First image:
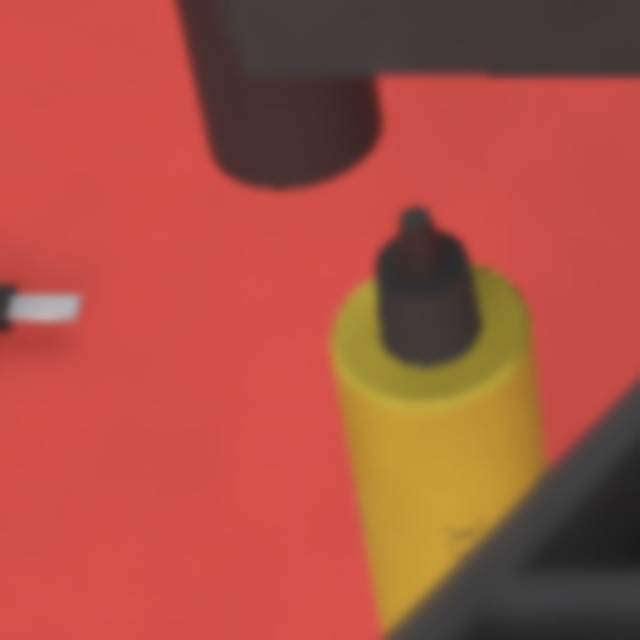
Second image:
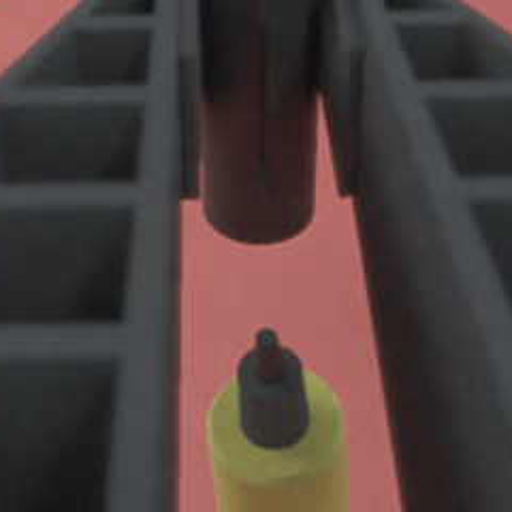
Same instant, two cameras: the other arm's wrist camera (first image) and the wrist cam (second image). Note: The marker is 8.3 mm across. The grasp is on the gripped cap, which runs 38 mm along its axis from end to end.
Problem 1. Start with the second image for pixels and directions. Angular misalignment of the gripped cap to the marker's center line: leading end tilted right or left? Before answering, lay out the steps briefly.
Leading end at (258, 206)
20 mm back along its center line: (259, 57)
If it were straight, that would be at (243, 58)
The difference has a component of 16.7 px right
At about 9.46 px/mm, that's 16.7 / 9.46 = 1.8 mm
Its top leans asin(1.8 / 20) = 5° that way, so its leading end points left
So: Left

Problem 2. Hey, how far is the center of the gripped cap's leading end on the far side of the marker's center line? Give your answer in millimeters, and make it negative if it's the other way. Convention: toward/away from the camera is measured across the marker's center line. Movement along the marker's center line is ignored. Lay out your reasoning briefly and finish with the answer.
The second image: leading end at (258, 206), marker at (266, 336)
The first image: leading end at (297, 134), marker at (415, 217)
Let g be the gap along the axis, d the offset away from the second image's camera, and s the offset to the right in the second image
s ≈ 0.6 mm
In the second image it looks 13.5 mm out along the axis: 0.68 g + 0.74 d = 13.5
In the first image it looks -7.6 mm across the axis (right is positive): -0.97 d - 0.24 s = -7.6
Solving: g = 11.5 mm, d = 7.7 mm
So: +7.7
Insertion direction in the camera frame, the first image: [-0.02, 0.73, 0.68]
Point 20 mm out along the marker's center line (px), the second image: (251, 195)
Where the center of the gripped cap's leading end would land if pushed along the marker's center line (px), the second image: (266, 284)
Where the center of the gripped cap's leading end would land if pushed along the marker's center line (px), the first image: (316, 243)

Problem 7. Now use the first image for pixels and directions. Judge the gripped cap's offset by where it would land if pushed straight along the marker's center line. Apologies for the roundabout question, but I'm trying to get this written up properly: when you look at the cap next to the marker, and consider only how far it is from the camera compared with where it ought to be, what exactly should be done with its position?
Move it farther from the camera

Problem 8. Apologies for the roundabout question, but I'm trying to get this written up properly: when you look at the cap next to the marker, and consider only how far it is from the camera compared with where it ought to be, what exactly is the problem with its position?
It's too close to the camera

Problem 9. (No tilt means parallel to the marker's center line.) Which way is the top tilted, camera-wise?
Away from the camera.

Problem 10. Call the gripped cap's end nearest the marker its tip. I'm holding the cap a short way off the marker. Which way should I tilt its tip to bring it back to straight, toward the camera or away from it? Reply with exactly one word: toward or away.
away
